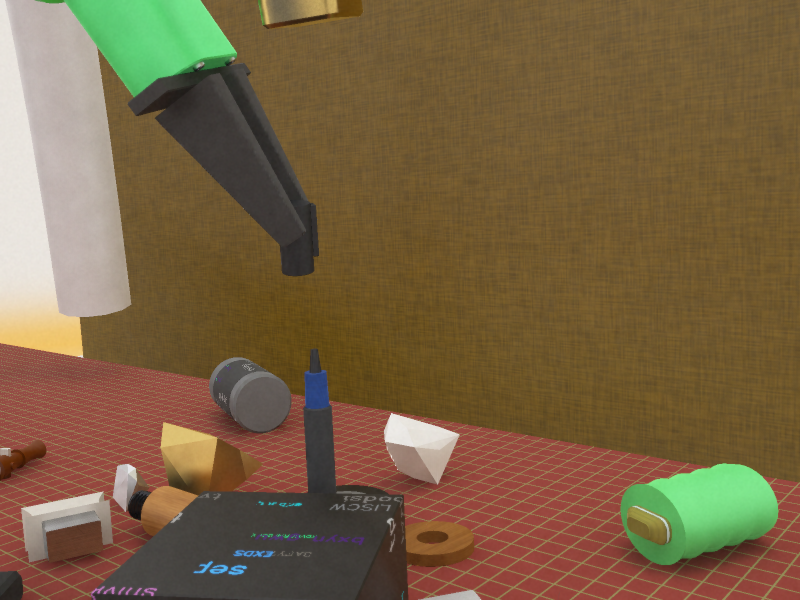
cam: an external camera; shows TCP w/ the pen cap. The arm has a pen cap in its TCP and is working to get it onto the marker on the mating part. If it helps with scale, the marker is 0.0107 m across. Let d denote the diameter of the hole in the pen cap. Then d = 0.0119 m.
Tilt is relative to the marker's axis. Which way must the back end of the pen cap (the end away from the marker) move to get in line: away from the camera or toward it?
Away from the camera
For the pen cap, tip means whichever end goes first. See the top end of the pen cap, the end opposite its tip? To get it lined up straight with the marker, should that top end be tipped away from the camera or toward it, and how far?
Away from the camera, 12 degrees.
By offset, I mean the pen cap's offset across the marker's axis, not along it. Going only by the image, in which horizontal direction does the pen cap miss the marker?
Leftward
